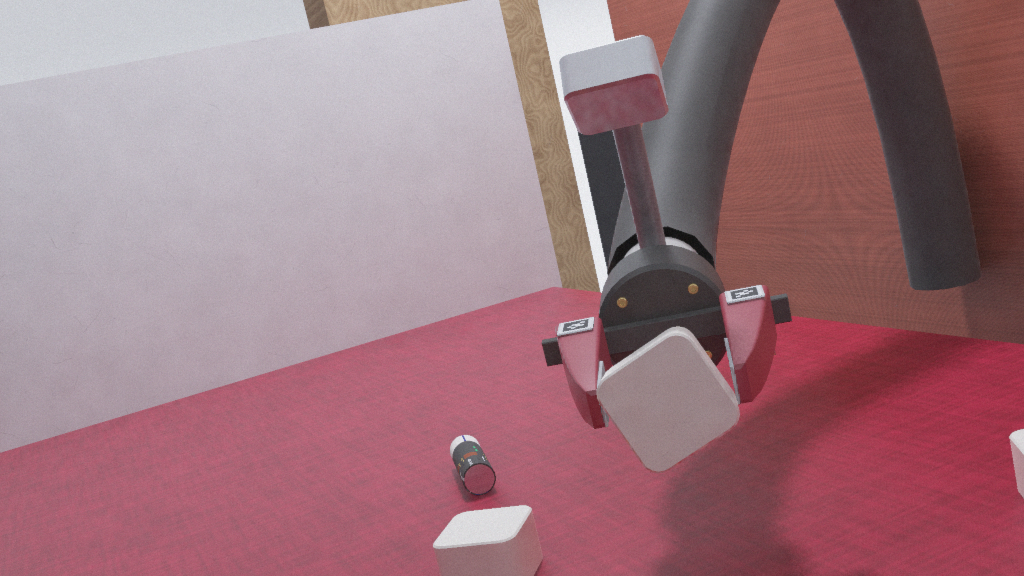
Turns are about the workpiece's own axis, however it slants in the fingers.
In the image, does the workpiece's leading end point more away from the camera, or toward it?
Toward
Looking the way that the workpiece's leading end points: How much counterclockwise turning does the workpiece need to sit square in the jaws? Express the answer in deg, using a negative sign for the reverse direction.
24
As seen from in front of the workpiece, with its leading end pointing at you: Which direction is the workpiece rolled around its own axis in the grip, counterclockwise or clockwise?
Counterclockwise
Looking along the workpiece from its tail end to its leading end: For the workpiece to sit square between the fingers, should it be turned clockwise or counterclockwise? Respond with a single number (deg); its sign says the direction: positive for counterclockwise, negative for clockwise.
24
